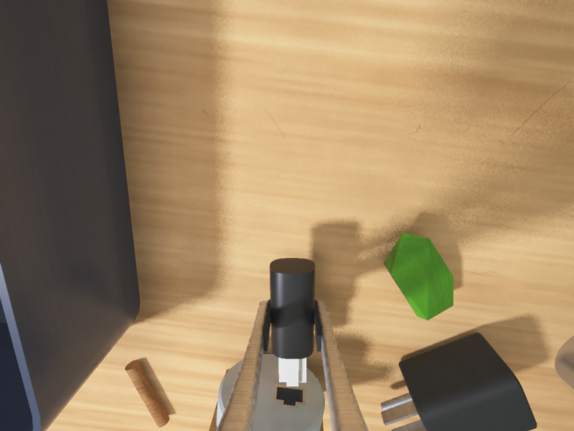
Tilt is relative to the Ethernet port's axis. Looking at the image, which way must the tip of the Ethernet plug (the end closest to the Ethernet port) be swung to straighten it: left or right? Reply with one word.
left
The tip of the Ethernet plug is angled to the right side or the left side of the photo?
It is angled to the right side.
